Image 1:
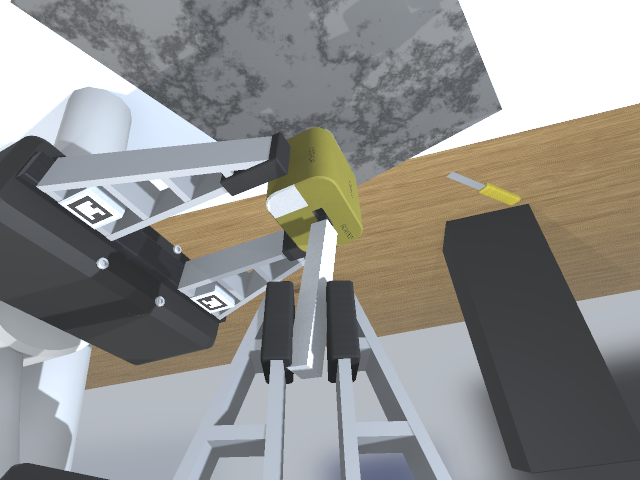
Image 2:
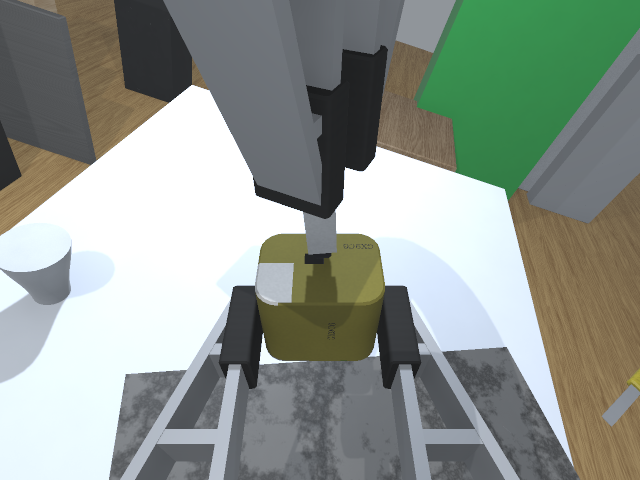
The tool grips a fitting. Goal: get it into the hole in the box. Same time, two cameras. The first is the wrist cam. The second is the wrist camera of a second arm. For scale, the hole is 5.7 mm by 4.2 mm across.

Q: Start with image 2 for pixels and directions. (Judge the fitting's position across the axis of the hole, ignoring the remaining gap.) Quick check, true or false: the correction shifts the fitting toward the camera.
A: True

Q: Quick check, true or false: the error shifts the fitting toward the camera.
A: False

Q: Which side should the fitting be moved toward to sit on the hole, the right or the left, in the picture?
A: left

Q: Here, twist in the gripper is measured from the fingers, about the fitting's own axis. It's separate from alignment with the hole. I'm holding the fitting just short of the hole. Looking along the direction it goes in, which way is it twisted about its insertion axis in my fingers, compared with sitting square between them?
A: Counterclockwise

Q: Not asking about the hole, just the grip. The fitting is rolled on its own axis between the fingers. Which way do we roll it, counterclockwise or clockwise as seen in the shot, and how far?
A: Clockwise, 31°

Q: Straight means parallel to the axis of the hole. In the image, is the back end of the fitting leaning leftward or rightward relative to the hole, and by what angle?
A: Leftward, 3°

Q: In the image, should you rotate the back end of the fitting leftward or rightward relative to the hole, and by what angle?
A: Rightward, 3°

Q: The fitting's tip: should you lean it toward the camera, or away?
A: toward

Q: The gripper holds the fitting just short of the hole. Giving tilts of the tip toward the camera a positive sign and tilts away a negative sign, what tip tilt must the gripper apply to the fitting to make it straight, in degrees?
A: +7°

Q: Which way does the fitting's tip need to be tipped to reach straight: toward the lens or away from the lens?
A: Toward the lens, by 7°.
